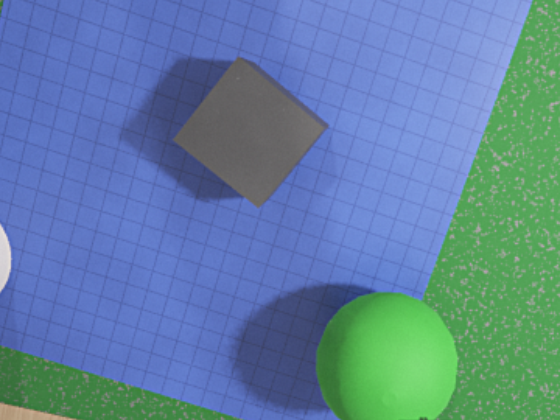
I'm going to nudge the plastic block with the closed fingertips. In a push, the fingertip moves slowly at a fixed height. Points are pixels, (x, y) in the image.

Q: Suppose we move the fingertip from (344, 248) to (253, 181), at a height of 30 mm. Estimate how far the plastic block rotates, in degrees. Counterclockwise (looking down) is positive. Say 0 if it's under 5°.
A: -19
